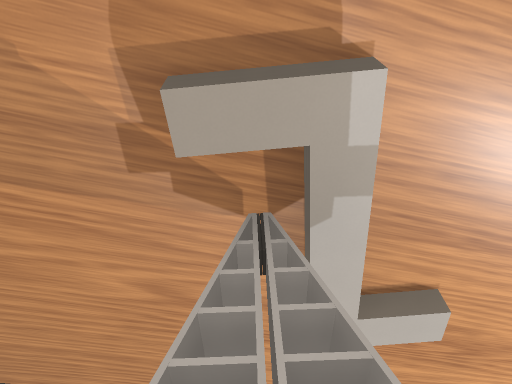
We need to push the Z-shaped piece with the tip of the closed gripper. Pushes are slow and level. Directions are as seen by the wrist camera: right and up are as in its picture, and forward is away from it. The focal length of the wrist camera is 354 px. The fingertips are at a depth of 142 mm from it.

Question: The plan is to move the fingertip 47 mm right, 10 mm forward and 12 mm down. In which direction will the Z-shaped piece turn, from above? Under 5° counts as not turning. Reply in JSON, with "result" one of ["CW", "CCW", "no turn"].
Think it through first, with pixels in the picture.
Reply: The push goes from (260, 225) to (368, 250).
In the picture, it goes mostly right.
The center of mass is at (334, 237). Projected to the push's height, it's at (335, 241).
The push's line passes through the center of mass.
Pushing right, through the center of mass, slides it with almost no turn.
Answer: {"result": "no turn"}

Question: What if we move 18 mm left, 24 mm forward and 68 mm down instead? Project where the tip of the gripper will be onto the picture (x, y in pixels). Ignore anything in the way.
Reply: (220, 365)

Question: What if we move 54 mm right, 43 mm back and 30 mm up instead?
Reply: (453, 132)

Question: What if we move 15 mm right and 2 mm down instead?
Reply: (298, 230)
